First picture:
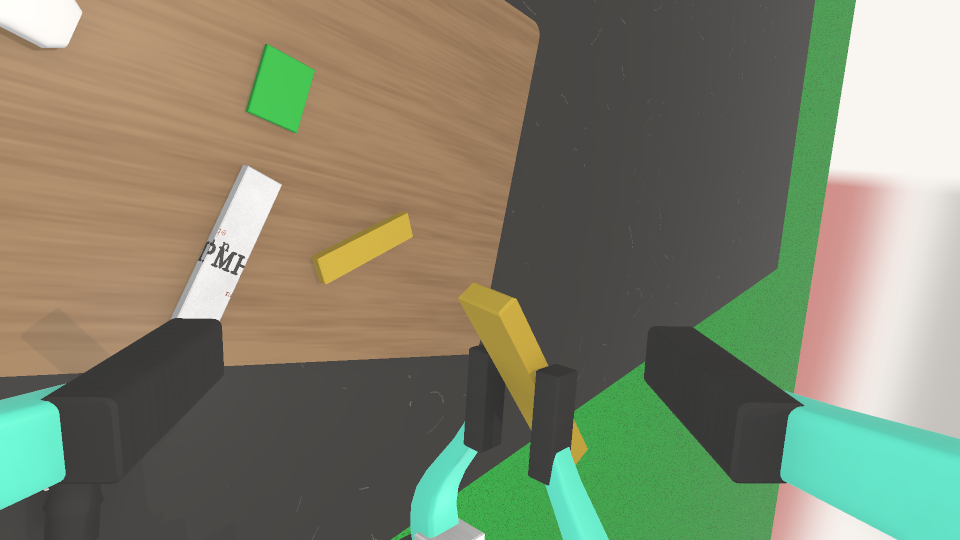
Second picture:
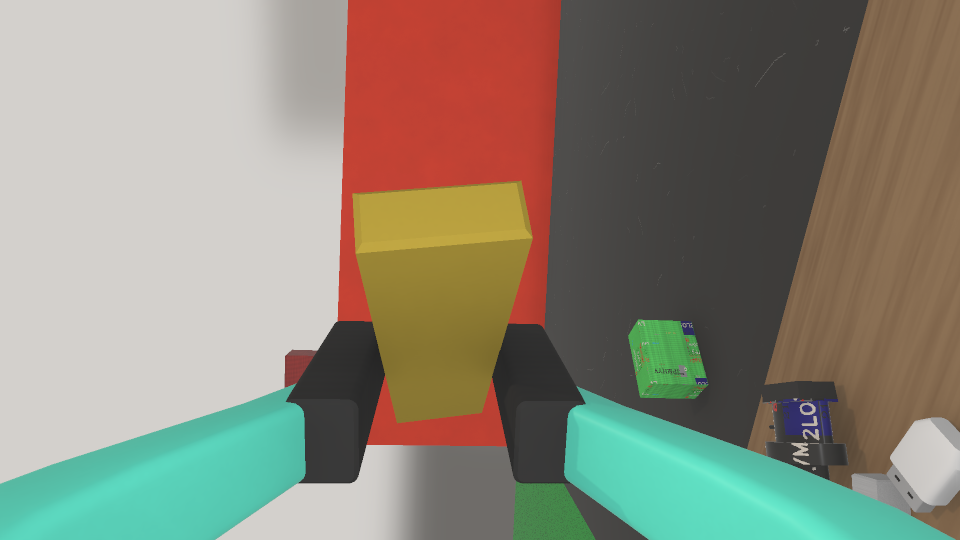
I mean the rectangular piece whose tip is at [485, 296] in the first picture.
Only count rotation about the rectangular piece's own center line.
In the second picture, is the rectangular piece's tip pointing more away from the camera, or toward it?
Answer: away
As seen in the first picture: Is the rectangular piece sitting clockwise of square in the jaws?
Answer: yes
